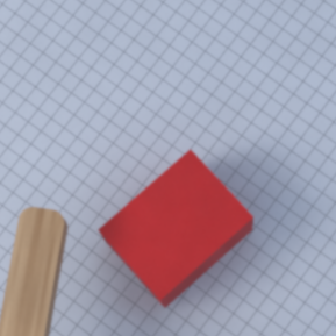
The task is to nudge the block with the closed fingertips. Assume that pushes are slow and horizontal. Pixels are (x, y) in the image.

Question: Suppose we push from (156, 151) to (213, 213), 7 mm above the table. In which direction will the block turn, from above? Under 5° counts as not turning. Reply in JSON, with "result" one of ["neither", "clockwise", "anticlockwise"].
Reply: {"result": "clockwise"}
